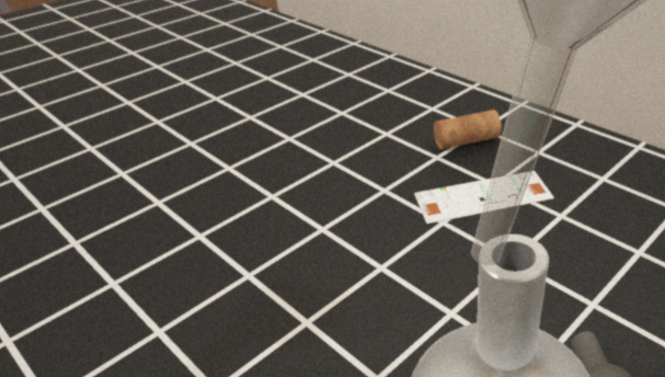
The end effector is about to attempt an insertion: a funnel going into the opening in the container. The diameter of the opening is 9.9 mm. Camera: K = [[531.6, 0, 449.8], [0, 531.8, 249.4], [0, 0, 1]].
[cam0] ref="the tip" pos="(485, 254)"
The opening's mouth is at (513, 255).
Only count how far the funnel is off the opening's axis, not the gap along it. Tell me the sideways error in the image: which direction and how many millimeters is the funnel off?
Left, 6 mm

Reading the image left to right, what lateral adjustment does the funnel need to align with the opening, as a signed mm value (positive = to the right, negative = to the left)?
+6 mm

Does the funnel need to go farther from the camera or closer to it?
Farther from the camera, by 8 mm.

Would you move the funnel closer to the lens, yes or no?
No

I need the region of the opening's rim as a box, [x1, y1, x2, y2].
[491, 241, 536, 271]

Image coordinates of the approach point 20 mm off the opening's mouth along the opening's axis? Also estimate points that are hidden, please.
(520, 181)

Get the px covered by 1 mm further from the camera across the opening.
3.1

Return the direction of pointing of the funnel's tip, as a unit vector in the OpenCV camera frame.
[-0.18, 0.71, 0.68]

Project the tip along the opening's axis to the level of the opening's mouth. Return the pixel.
(484, 279)
